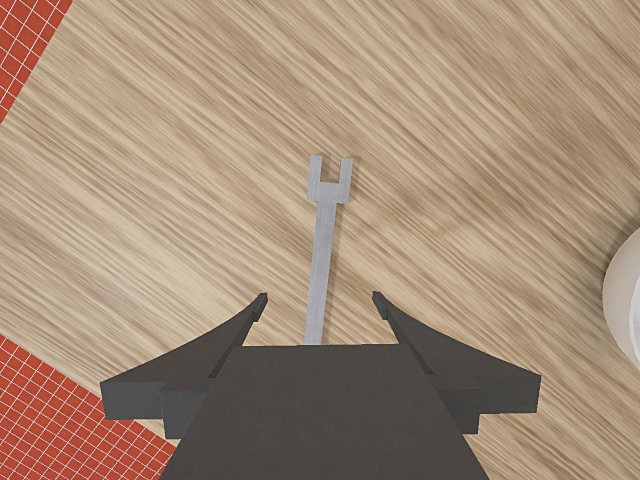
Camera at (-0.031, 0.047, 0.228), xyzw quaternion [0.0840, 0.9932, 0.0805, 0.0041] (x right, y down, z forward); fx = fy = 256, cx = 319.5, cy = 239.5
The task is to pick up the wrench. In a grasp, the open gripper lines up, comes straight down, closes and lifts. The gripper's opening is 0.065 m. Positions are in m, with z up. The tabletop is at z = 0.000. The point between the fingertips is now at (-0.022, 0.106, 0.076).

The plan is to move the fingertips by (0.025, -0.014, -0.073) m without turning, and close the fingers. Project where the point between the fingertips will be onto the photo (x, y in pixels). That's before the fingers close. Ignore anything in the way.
(289, 255)

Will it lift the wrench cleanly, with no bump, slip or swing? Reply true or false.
false
